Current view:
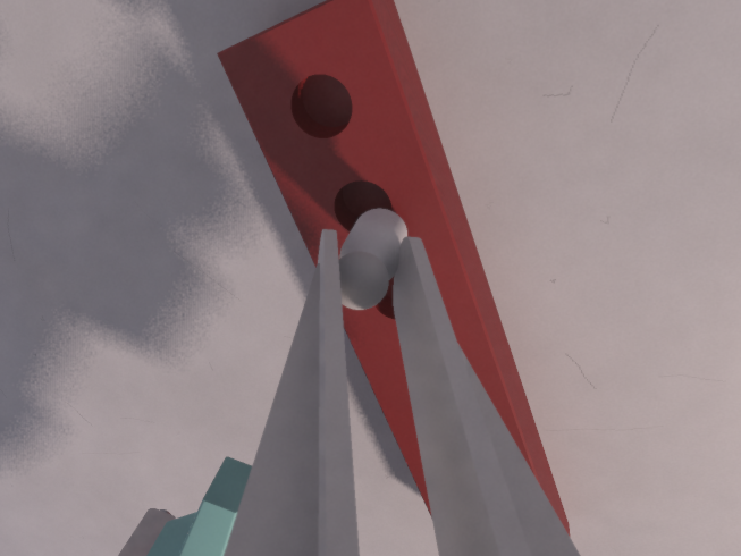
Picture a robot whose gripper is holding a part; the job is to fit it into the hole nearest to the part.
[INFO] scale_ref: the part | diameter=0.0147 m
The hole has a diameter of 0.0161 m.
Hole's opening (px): [362, 208]
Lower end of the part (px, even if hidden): [380, 233]
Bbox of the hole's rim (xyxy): [333, 180, 392, 235]
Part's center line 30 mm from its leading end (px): [360, 277]
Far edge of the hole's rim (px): [352, 232]
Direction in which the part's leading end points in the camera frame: [0.26, -0.41, 0.87]
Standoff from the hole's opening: 2 mm
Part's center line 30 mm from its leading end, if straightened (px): [358, 289]
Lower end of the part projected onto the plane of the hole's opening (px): [382, 230]
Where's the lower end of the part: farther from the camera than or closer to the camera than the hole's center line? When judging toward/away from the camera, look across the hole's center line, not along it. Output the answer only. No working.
Farther
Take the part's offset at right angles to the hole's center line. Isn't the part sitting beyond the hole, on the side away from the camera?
Yes
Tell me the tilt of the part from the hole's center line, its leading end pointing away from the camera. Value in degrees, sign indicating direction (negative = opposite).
6
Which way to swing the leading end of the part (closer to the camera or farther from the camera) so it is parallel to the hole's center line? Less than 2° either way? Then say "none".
Closer
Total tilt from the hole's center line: 7°
